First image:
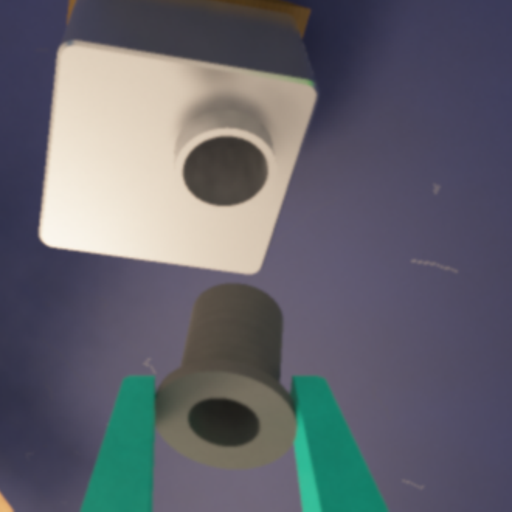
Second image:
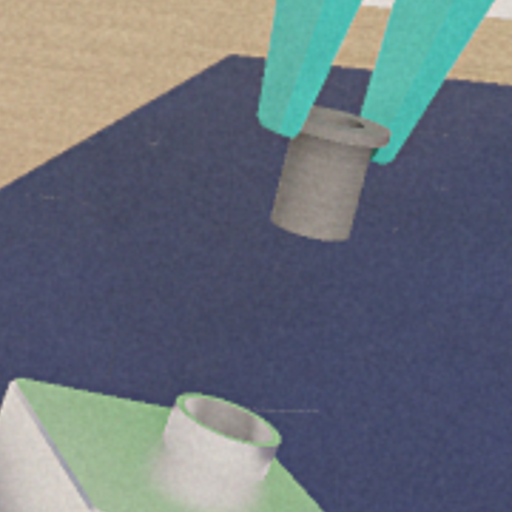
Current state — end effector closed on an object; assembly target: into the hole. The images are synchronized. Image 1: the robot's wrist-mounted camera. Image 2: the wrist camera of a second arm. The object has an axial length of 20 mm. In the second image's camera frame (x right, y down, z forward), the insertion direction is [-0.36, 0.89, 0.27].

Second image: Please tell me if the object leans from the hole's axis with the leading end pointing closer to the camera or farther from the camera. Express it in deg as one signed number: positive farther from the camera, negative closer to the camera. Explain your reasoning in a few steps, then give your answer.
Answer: If it were straight, the object would be seen about 80° from end-on
It's seen about 76° from end-on
Its rear end leans 80 - 76 = 4° closer to the camera, so its leading end points farther from the camera
Answer: +4
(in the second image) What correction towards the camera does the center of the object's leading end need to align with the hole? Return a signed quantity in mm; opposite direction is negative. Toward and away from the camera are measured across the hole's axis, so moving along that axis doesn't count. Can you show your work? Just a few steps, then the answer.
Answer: The second image: leading end at (309,226), hole at (228,419)
The first image: leading end at (237,317), hole at (225,172)
Let g be the gap along the axis, d the offset away from the second image's camera, and s the offset to the right in the second image
s ≈ 0.3 mm
In the second image it looks 38.3 mm out along the axis: 0.95 g + 0.31 d = 38.3
In the first image it looks -0.1 mm across the axis (right is positive): 0.75 d + 0.66 s = -0.1
Solving: g = 40.4 mm, d = -0.4 mm
Answer: -0.4
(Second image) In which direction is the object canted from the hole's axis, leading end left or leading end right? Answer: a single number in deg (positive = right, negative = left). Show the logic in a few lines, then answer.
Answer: Leading end at (309,226)
20 mm back along its center line: (336,121)
If it were straight, that would be at (352,124)
The difference has a component of 15.2 px left
At about 5.6 px/mm, that's 15.2 / 5.6 = 2.7 mm
Its rear end leans asin(2.7 / 20) = 8° that way, so its leading end points right
Answer: +8
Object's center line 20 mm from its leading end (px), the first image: (223,421)
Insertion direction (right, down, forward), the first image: [0.00, -0.54, 0.84]
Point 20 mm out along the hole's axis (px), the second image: (267,325)
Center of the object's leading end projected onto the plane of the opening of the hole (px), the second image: (229,420)
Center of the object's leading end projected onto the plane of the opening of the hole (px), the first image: (225,174)
